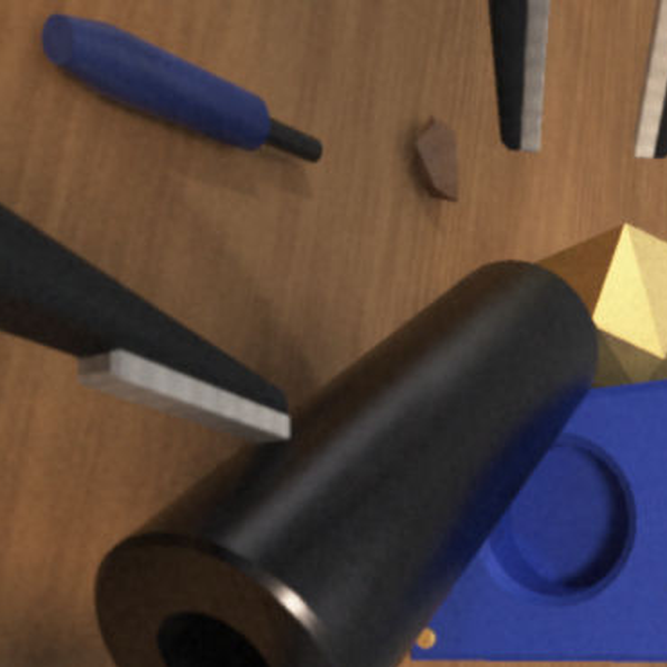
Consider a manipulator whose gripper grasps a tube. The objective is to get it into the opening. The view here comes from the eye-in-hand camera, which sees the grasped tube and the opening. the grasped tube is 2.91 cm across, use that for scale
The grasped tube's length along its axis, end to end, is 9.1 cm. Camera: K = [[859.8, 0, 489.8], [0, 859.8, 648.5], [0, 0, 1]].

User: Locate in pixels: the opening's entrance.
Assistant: (551, 521)
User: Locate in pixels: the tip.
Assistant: (517, 348)
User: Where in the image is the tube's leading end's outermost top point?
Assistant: (512, 260)
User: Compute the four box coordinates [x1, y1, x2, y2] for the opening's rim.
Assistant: [481, 442, 625, 597]
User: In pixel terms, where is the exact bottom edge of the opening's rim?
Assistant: (543, 596)
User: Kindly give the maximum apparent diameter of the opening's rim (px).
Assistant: 155 px
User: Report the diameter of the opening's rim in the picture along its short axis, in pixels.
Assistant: 144 px
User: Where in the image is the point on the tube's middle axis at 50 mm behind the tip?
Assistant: (394, 478)
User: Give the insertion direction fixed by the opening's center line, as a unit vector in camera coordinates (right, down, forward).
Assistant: [0.40, -0.19, 0.90]
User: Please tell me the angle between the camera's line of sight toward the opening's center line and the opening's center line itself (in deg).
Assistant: 20°
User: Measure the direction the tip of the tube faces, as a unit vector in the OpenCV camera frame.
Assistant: [0.35, -0.60, 0.73]
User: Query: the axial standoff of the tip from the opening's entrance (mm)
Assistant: 12.5 mm
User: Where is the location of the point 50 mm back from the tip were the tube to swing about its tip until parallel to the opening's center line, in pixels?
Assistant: (362, 297)
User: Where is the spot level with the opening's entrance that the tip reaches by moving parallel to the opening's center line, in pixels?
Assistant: (542, 357)
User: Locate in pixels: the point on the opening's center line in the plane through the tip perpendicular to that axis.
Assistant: (527, 525)
